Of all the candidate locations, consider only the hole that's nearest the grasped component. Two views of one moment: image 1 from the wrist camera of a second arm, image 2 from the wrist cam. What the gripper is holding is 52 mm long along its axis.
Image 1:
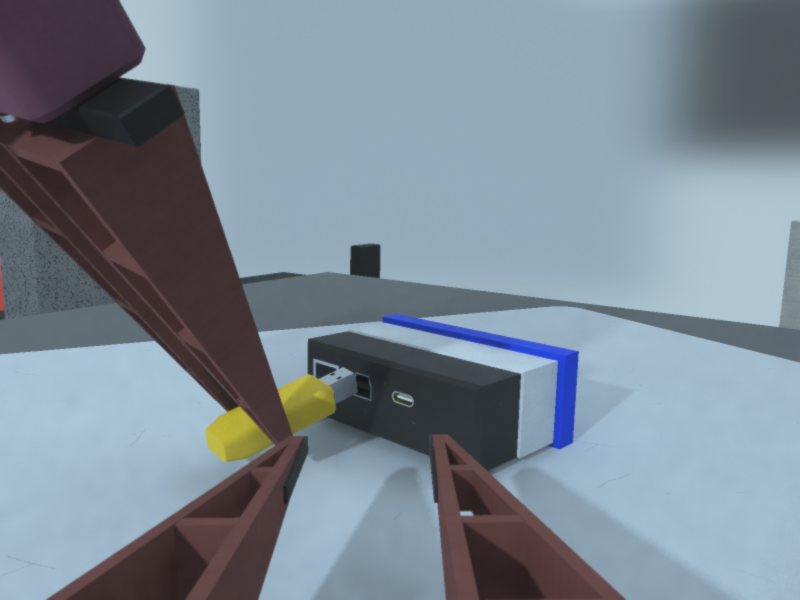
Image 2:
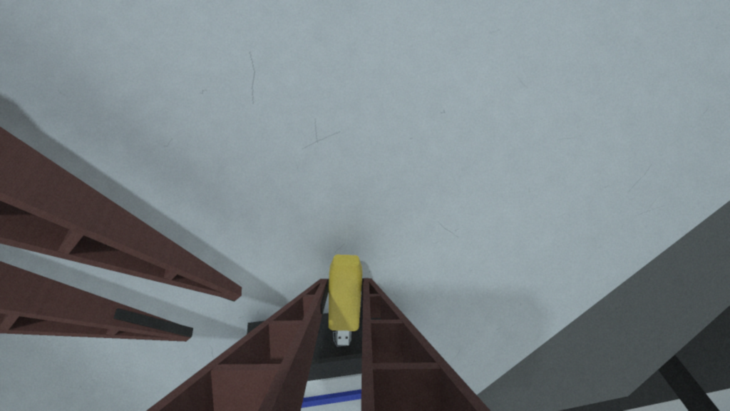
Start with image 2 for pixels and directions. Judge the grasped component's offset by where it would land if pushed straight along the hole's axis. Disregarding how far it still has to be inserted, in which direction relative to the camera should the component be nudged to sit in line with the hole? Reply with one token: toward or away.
away
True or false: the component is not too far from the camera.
True
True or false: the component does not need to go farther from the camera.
False
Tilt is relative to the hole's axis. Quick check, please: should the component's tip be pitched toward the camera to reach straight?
No
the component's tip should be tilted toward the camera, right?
no
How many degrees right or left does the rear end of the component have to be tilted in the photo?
3° left.
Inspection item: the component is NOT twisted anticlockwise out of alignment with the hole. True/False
True
